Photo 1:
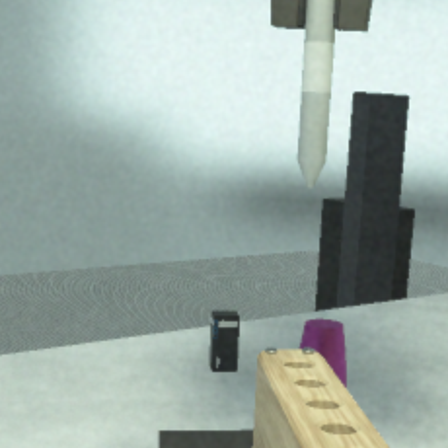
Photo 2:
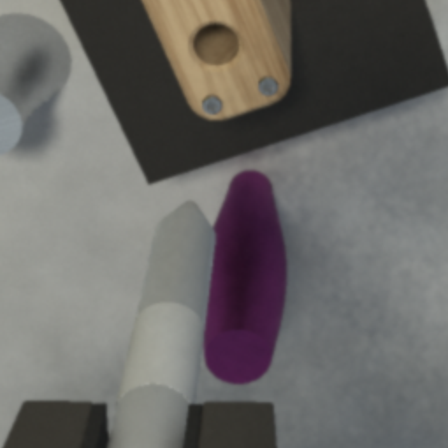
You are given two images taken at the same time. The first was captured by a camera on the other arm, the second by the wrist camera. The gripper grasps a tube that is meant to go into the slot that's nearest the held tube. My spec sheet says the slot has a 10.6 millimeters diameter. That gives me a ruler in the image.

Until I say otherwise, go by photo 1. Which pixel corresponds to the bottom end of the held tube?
(309, 187)
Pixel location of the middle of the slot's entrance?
(298, 363)
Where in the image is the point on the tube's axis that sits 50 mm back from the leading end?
(319, 33)
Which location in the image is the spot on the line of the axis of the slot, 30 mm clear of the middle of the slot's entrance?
(303, 281)
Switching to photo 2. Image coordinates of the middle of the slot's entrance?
(215, 46)
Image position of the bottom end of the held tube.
(190, 206)
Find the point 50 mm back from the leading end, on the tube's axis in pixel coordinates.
(151, 432)
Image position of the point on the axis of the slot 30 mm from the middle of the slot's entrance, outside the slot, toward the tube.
(204, 109)
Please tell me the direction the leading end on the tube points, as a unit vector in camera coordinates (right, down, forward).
[-0.01, -0.35, 0.94]
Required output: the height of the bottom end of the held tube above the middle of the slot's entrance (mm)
62.8 mm
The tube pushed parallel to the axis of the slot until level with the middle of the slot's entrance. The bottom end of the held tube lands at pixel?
(216, 51)
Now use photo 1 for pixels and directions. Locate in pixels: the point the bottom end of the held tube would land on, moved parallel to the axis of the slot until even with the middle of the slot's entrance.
(298, 362)
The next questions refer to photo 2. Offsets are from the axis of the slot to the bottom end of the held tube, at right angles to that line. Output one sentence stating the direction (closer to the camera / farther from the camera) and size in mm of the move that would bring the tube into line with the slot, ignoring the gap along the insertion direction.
Move it 1.1 mm closer to the camera.
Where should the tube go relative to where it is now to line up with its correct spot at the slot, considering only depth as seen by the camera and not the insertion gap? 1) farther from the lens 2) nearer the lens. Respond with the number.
2
